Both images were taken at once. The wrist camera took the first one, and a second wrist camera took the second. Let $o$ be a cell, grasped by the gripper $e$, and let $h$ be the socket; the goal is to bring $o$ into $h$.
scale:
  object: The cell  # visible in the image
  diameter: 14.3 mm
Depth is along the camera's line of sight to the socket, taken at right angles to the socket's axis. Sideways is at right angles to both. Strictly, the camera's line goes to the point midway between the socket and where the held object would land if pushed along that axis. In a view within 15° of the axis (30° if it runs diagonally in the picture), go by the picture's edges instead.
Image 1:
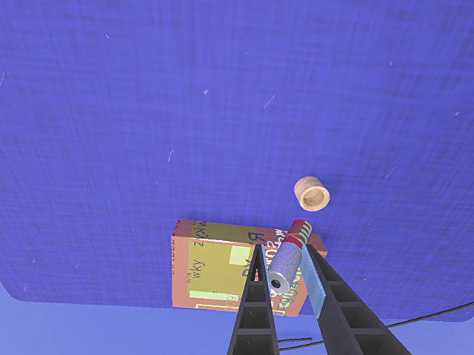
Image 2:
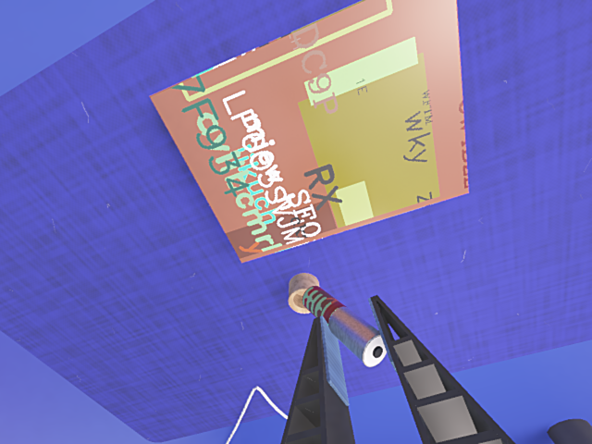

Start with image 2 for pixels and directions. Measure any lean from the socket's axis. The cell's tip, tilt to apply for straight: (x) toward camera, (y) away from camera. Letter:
x
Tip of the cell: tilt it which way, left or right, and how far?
28° to the right
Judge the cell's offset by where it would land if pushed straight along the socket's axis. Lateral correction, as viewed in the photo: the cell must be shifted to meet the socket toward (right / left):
Left
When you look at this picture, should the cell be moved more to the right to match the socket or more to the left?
left
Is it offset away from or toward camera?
Toward
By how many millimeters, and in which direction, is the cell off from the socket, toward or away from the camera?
17.4 mm toward the camera
